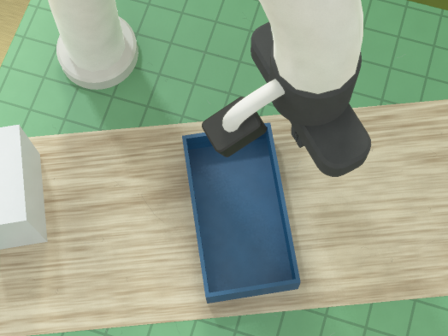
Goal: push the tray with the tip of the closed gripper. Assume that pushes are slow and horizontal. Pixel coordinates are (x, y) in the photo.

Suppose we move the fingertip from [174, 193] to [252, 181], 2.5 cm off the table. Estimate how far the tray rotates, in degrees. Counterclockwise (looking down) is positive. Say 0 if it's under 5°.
-31
